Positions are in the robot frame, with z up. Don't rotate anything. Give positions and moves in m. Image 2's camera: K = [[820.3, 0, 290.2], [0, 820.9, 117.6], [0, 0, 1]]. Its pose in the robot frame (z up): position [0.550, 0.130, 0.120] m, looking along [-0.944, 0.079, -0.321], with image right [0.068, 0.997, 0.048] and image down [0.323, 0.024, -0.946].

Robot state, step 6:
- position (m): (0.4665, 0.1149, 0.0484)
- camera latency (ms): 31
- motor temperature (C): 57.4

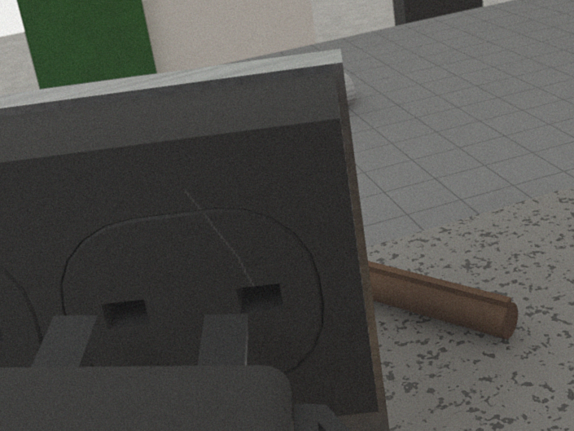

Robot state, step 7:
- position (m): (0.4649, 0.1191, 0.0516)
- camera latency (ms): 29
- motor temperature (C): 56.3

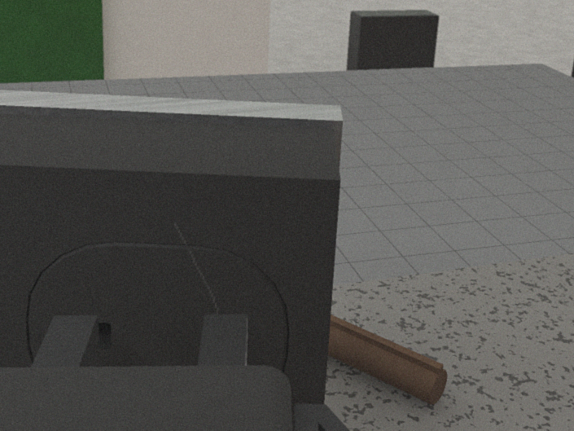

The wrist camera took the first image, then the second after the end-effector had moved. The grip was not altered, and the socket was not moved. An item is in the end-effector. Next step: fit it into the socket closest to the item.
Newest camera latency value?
29 ms
